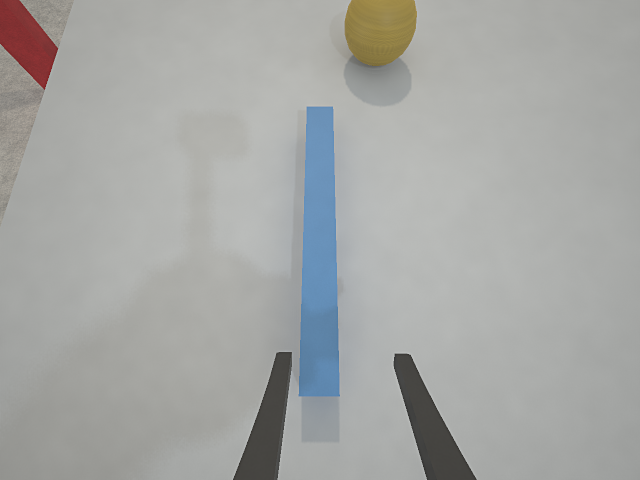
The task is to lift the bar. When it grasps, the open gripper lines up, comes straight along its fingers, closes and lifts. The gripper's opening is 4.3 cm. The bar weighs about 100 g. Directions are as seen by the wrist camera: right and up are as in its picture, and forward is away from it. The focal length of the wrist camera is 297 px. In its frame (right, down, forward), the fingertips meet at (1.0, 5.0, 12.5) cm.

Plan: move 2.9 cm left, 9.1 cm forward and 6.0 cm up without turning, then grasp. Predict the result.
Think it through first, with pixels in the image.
Open fingertips: (264, 224) and (323, 225)
Their height above the table: 0.6 cm
Way in: a finger hits the bar at (331, 245).
Answer: A finger hits the bar on the way in.

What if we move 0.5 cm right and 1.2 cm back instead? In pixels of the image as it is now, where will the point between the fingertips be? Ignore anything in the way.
(359, 370)
